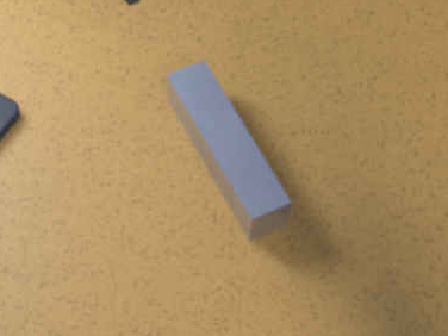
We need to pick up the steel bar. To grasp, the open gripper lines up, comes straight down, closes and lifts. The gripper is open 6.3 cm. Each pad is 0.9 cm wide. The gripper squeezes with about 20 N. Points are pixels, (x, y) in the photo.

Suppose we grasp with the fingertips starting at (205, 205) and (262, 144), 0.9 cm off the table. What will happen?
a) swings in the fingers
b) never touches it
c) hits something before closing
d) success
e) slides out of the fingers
a
